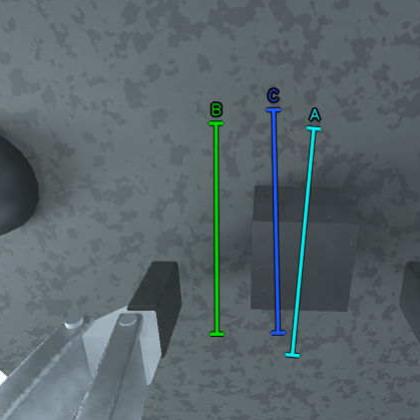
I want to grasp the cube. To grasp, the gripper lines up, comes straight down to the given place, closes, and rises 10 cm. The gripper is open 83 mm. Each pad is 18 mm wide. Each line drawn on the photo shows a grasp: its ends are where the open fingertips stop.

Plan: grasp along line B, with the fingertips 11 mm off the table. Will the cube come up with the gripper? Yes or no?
No
